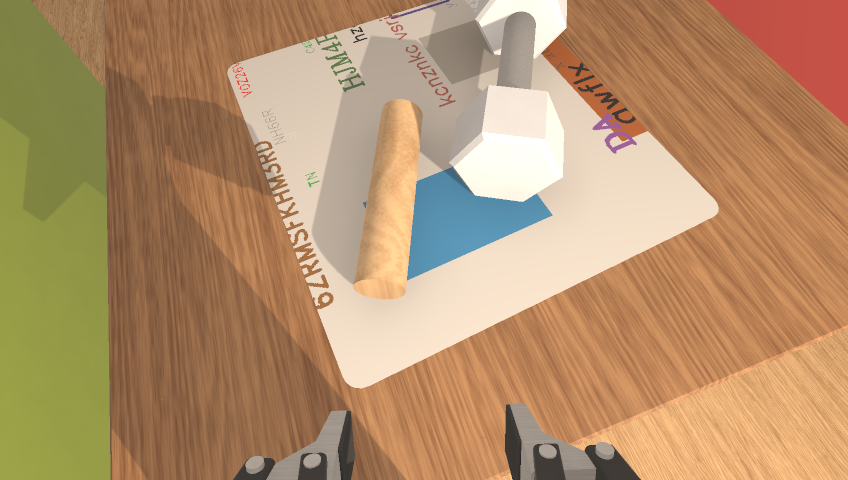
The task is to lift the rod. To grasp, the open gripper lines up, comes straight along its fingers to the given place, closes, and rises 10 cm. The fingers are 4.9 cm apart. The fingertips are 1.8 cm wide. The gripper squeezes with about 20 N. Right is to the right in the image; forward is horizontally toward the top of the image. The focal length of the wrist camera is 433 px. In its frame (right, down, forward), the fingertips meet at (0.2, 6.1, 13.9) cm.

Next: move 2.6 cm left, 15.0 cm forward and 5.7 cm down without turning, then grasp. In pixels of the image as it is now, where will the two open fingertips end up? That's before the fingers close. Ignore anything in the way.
(344, 171) and (425, 168)

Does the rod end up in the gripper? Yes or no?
No
